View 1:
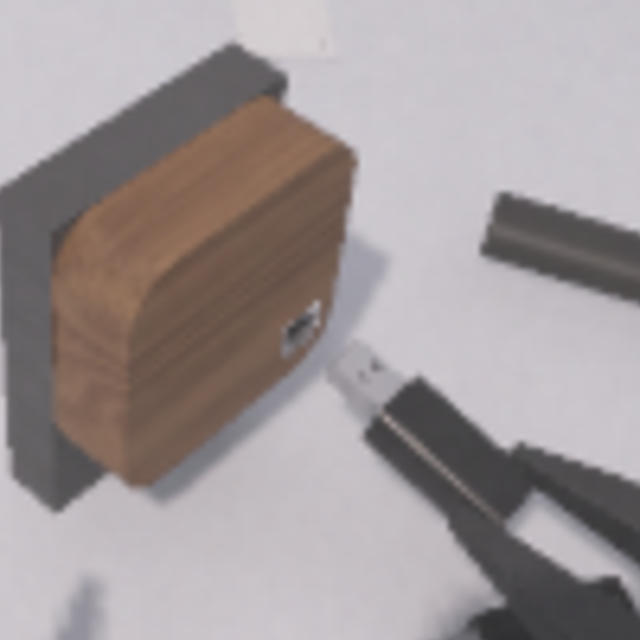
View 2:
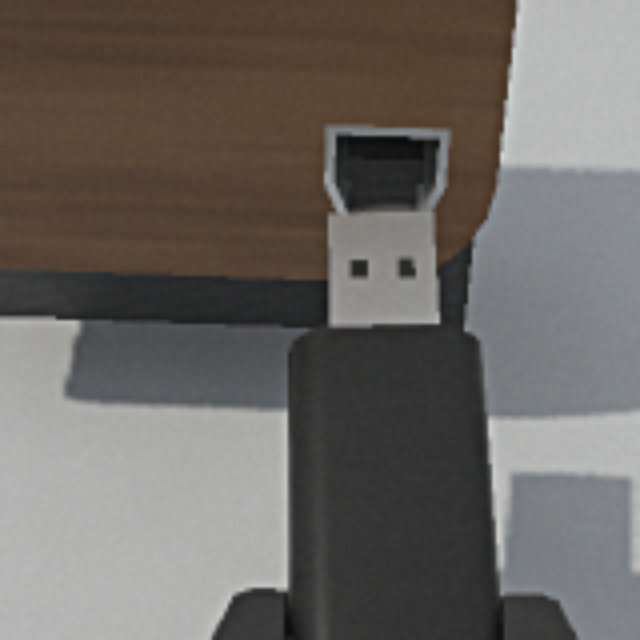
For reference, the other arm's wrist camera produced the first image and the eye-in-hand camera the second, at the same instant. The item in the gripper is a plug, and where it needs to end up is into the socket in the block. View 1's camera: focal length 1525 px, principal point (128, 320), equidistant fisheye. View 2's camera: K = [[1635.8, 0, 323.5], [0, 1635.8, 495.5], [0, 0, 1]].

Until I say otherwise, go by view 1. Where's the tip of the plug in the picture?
(339, 360)
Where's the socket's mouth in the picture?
(300, 331)
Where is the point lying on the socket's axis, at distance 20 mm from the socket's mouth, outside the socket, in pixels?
(385, 392)
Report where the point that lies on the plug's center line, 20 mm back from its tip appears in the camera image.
(422, 435)
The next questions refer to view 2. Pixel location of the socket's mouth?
(385, 176)
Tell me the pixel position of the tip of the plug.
(379, 241)
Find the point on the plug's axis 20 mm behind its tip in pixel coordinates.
(387, 456)
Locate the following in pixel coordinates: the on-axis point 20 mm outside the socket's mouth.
(385, 328)
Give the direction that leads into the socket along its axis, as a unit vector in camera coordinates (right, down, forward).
[0.03, -0.70, 0.71]
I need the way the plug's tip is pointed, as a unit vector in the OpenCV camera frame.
[-0.01, -0.86, 0.52]
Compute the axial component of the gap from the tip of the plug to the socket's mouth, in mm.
9.6 mm
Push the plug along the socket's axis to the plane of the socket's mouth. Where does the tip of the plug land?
(380, 172)
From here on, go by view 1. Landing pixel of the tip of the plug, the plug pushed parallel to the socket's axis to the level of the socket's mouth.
(298, 331)
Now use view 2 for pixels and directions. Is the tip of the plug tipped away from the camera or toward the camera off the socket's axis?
toward
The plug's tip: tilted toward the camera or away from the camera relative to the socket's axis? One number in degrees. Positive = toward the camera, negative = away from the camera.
14
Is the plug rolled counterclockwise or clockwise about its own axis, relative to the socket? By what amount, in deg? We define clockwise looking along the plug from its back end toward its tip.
counterclockwise, 2 degrees
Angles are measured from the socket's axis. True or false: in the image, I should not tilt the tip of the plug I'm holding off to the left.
True
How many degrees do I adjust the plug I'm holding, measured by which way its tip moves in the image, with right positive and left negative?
2°
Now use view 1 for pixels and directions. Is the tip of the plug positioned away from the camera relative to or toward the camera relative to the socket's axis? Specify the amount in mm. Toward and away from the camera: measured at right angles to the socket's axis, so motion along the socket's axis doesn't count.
toward, 0.6 mm
